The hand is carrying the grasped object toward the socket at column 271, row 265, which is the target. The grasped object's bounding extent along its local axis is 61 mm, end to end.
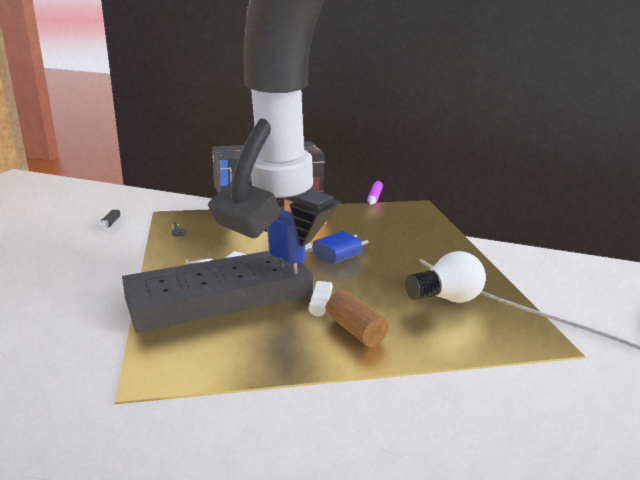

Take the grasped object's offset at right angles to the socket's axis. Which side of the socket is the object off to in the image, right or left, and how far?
Right, 17.2 mm
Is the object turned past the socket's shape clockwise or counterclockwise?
counterclockwise
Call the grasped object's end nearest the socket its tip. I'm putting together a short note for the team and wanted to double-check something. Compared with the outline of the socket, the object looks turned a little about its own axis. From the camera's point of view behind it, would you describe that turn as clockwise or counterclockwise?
Counterclockwise
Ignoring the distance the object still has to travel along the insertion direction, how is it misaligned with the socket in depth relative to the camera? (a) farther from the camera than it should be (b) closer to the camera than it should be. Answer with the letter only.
b
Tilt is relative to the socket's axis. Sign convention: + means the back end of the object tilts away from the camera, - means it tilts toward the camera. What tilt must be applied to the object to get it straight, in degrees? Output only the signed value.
+4
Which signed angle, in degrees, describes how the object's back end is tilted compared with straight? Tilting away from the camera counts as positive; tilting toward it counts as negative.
-4°
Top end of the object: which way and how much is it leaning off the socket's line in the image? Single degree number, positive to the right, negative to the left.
-4°
